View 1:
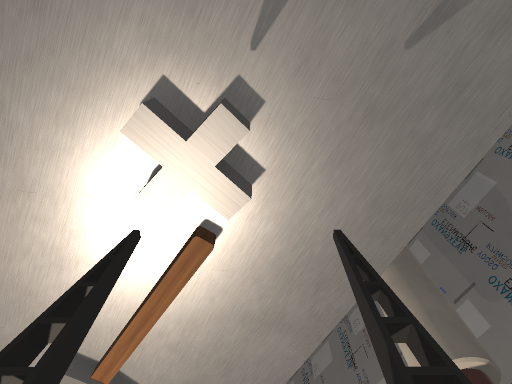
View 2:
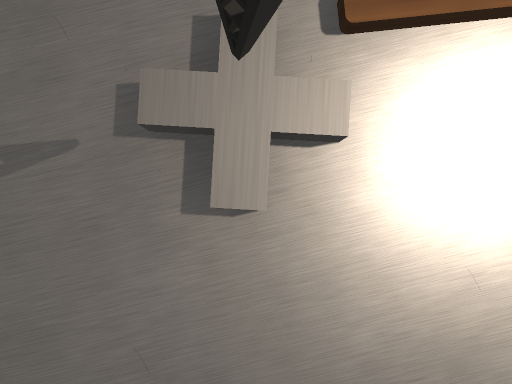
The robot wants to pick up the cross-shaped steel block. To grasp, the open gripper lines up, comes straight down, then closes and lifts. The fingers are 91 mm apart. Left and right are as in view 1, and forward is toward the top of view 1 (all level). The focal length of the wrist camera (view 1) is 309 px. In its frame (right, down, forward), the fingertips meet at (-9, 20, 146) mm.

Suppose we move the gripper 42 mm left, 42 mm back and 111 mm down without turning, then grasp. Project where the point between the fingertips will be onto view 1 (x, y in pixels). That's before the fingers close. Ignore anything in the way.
(196, 204)

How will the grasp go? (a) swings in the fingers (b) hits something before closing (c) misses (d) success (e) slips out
e
